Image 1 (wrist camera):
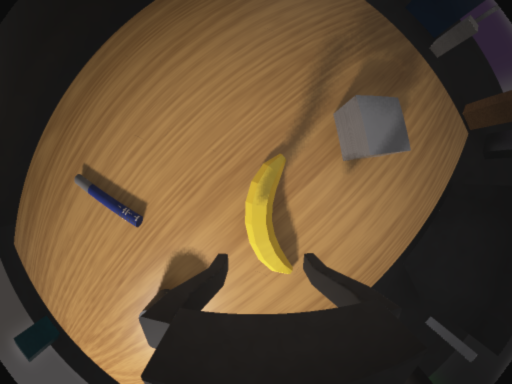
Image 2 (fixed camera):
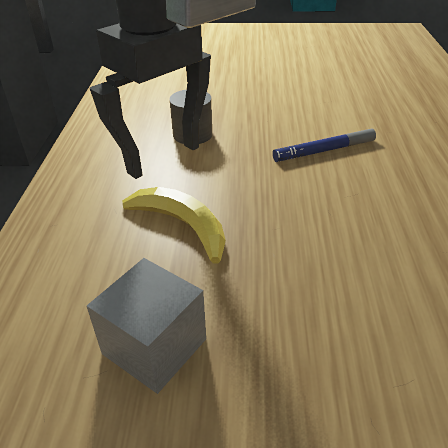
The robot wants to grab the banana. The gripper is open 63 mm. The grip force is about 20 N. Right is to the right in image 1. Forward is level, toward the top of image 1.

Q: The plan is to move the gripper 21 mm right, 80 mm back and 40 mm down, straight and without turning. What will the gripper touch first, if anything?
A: Nothing

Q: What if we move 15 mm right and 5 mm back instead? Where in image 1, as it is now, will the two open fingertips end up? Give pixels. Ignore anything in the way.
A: [246, 267] and [319, 265]

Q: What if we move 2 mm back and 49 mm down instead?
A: [234, 245] and [292, 245]

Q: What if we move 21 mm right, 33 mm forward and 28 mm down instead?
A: [253, 217] and [318, 217]
